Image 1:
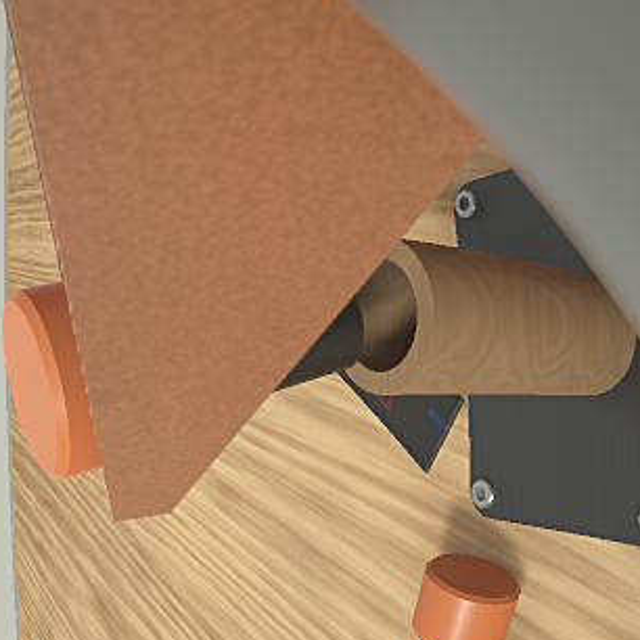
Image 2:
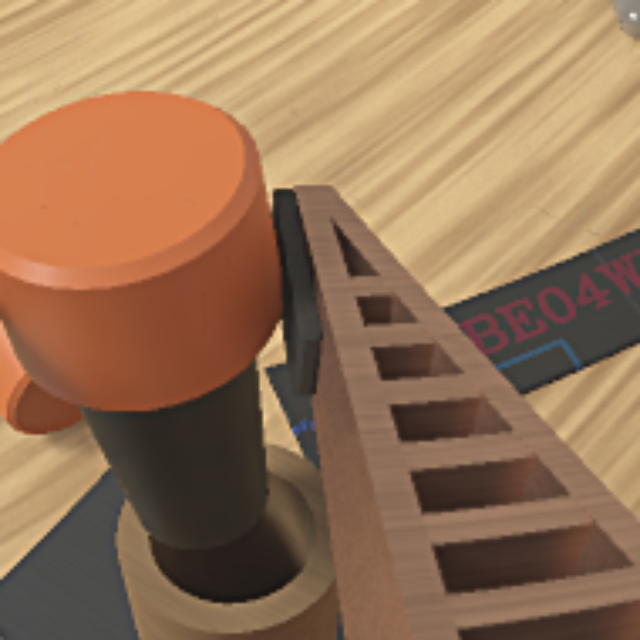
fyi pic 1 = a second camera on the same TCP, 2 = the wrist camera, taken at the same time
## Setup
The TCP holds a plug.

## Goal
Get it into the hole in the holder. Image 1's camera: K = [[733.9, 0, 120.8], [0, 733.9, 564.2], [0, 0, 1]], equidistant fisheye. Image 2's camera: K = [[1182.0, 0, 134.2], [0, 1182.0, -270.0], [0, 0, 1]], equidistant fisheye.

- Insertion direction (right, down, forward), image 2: [0.09, 0.90, 0.42]
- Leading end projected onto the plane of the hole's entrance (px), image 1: [387, 326]
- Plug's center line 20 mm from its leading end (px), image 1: [202, 348]

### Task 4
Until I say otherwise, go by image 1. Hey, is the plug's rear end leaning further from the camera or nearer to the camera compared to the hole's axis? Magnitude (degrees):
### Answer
0°
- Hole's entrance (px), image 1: [378, 315]
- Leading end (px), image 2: [201, 495]
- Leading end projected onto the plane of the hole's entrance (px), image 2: [206, 537]

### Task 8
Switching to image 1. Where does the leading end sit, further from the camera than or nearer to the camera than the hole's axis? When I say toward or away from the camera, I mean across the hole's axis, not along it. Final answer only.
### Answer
Nearer
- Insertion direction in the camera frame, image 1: [0.93, -0.14, 0.33]

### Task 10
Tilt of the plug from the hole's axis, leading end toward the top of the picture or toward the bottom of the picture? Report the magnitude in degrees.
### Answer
9° up

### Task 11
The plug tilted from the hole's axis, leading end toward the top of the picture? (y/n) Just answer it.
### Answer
Yes
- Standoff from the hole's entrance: 9 mm
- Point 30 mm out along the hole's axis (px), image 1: [189, 309]
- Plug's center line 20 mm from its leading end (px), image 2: [163, 366]
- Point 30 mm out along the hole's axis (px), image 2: [221, 377]
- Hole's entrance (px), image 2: [232, 532]
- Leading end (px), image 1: [334, 324]

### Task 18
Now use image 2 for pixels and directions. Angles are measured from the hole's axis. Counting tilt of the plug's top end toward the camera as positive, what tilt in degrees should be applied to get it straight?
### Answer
7°

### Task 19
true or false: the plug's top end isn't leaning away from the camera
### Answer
false

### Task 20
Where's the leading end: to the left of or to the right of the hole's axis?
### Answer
Left
